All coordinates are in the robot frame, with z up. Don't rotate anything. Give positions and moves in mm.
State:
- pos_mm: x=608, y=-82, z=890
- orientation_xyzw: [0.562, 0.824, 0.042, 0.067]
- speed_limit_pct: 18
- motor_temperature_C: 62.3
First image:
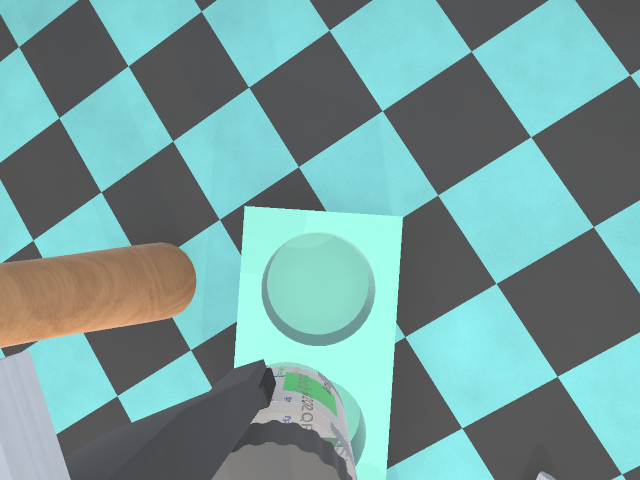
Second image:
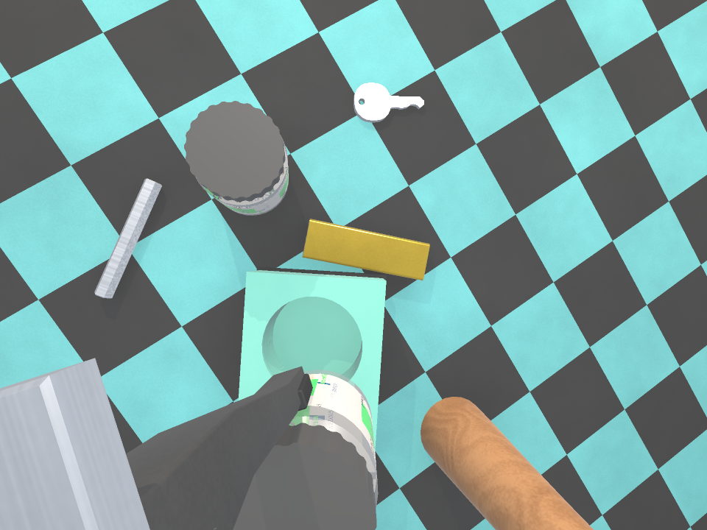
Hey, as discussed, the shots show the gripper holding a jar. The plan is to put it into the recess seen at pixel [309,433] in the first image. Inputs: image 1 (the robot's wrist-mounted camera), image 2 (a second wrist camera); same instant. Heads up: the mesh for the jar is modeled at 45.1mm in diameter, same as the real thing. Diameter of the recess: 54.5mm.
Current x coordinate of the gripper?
608 mm
